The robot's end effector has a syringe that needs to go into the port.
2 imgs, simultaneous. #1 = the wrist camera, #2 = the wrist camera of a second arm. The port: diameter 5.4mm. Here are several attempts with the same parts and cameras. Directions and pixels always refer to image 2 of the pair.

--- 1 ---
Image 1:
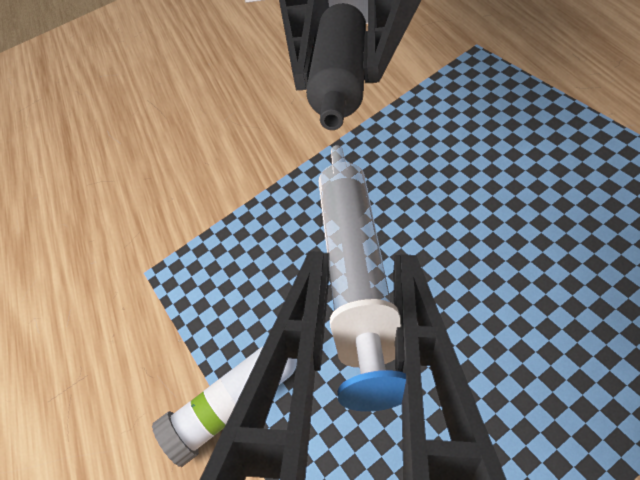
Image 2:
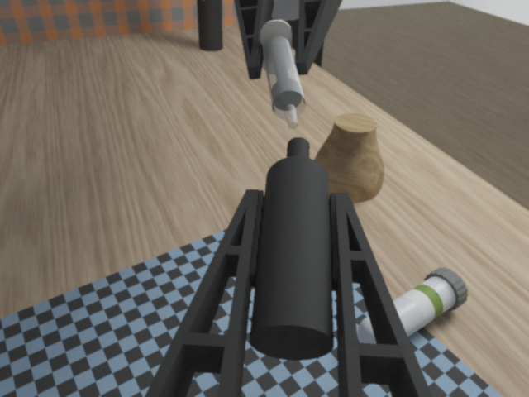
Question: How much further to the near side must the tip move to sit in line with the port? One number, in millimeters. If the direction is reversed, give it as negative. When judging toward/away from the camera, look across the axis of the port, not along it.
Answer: 2.4

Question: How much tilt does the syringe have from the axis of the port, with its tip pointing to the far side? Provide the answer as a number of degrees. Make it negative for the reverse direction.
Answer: -4
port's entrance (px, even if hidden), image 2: (298, 145)
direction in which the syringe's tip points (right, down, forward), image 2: [0.08, 0.69, -0.72]

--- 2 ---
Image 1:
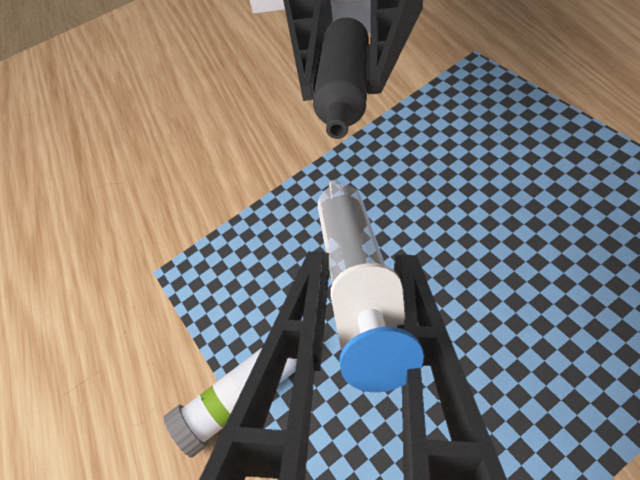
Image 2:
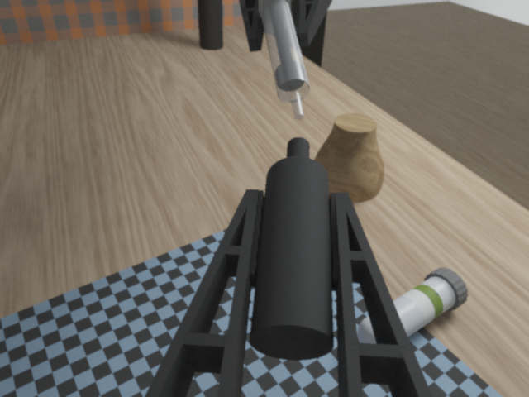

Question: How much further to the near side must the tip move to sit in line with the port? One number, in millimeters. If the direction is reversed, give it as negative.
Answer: 6.3

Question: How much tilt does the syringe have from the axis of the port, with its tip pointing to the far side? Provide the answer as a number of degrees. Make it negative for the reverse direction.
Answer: 13
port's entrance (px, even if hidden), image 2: (298, 145)
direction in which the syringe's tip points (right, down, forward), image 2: [0.14, 0.86, -0.49]

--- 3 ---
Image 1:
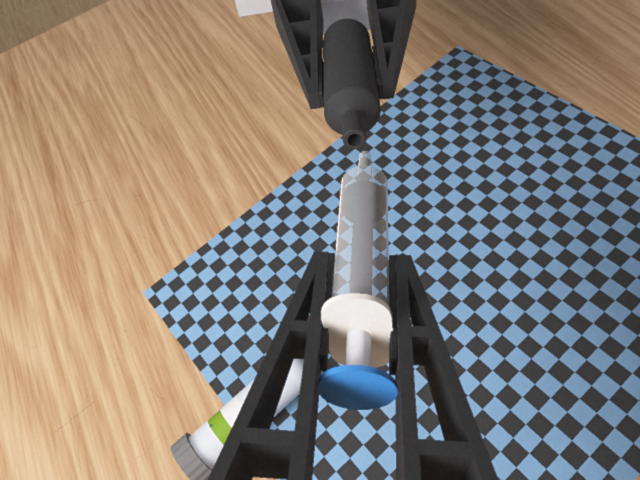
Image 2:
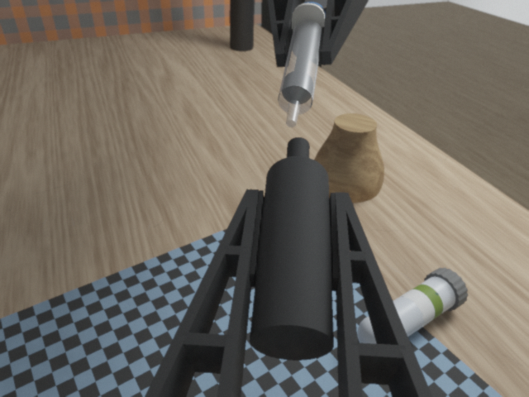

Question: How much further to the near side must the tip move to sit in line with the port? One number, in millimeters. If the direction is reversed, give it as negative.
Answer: -1.2

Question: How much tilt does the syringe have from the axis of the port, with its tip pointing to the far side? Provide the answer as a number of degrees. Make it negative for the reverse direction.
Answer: 1
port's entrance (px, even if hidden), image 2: (298, 145)
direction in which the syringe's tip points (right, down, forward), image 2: [-0.16, 0.75, -0.64]

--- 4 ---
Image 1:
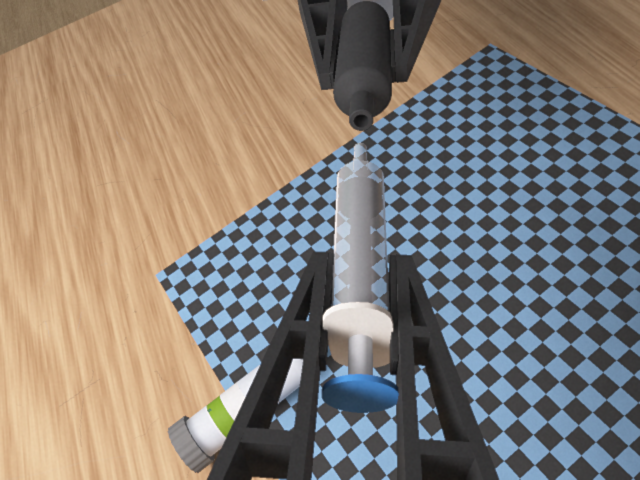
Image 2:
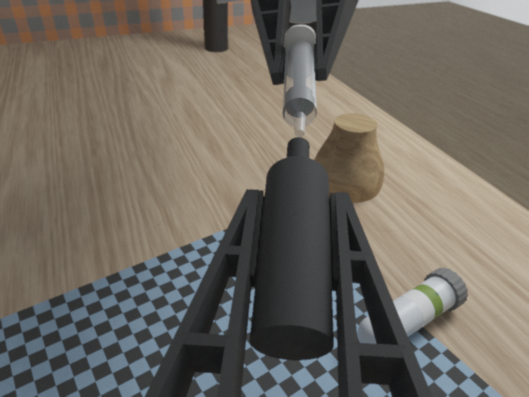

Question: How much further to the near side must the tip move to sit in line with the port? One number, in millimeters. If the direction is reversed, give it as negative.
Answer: 3.4

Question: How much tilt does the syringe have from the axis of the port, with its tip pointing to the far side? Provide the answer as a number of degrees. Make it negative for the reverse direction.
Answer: -4
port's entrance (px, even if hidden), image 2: (298, 145)
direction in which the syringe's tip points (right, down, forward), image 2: [-0.06, 0.69, -0.72]
